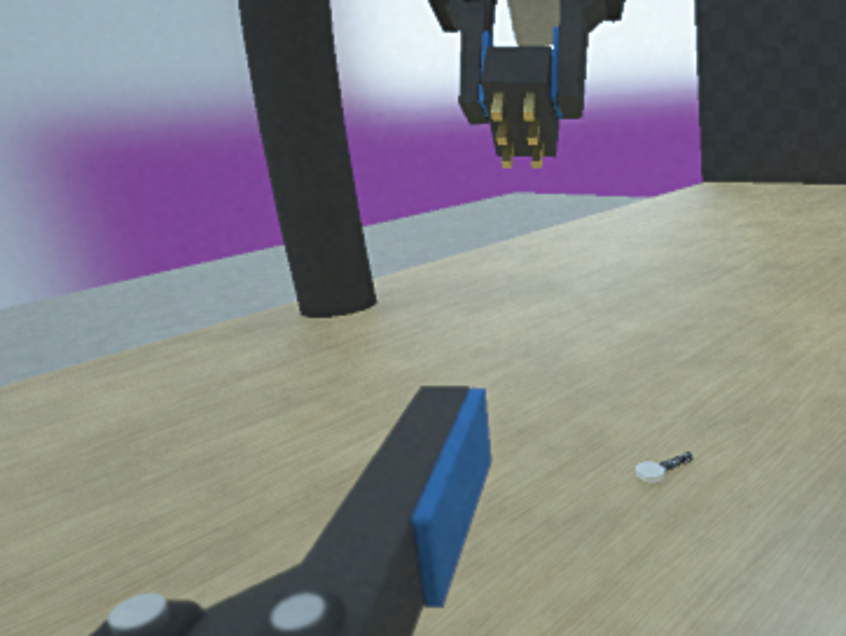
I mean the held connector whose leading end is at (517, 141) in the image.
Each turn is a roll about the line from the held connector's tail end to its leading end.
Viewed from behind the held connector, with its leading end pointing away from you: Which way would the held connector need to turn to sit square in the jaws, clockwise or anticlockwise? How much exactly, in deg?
6° clockwise
